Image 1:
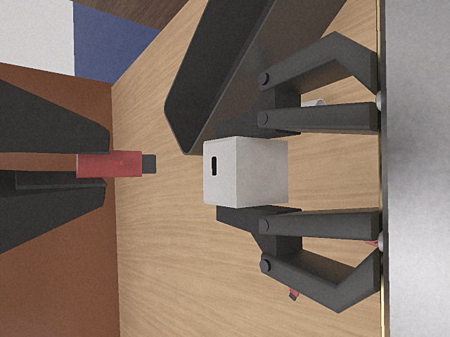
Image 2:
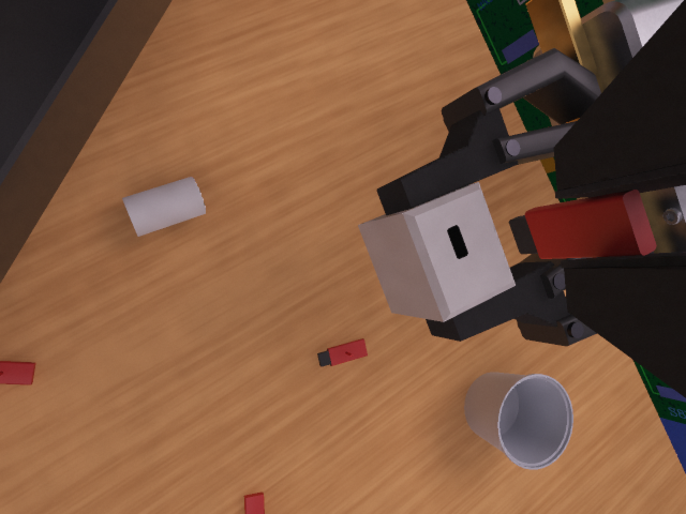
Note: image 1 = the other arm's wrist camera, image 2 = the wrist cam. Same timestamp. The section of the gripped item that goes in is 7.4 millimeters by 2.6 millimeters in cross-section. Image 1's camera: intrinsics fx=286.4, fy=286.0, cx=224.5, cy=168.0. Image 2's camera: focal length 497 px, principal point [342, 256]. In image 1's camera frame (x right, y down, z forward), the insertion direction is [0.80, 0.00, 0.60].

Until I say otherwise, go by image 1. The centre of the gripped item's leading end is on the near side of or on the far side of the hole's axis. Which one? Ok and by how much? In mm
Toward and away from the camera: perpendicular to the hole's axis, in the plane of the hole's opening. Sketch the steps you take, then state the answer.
Image 1: tip at [154, 164], hole at [214, 166]
Image 2: tip at [518, 235], hole at [457, 242]
Let g be the gap along the axis, d the offset away from image 1's camera, and s the offset downward in image 1
s ≈ -0.5 mm
In image 1 it looks 23.2 mm out along the axis: 0.82 g + 0.57 d = 23.2
In image 2 it looks 12.0 mm out along the axis: 0.53 g - 0.82 d + 0.2 s = 12.0
Solving: g = 26.6 mm, d = 2.4 mm
Answer: Far side, 2.4 mm
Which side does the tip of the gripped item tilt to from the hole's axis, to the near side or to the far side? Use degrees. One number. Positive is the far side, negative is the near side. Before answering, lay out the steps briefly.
If it were straight, the gripped item would be seen about 67° from end-on
It's seen about 67° from end-on
Its rear end leans 67 - 67 = 0°
Answer: 0
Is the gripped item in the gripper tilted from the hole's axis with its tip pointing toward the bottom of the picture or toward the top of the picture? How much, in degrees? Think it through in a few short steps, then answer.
Tip at [154, 164]
20 mm back along its center line: [100, 163]
If it were straight, that would be at [100, 163]
The difference has a component of 0.2 px toward the bottom of the picture
At about 2.85 px/mm, that's 0.2 / 2.85 = 0.1 mm
Its rear end leans asin(0.1 / 20) = 0° that way
Answer: 0 deg
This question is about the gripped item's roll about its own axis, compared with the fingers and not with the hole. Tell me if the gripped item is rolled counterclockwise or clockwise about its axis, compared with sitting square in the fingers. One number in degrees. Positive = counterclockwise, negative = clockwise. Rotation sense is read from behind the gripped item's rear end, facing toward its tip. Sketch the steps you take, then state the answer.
Across its tip, its midline runs from [154, 154] to [155, 173]
Square in the fingers, that would run from [156, 155] to [153, 173]
So it's rolled about 18° counterclockwise
Answer: 18
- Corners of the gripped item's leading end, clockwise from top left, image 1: [153, 155], [156, 154], [156, 173], [153, 173]
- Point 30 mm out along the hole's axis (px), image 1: [149, 165]
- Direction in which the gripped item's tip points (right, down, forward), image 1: [0.80, 0.00, 0.60]
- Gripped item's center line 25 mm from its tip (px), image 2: [625, 223]
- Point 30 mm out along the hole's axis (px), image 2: [540, 232]
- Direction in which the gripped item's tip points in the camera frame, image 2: [-0.32, 0.03, 0.95]
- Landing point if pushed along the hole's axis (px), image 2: [449, 243]
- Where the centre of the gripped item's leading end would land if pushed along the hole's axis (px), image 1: [211, 164]
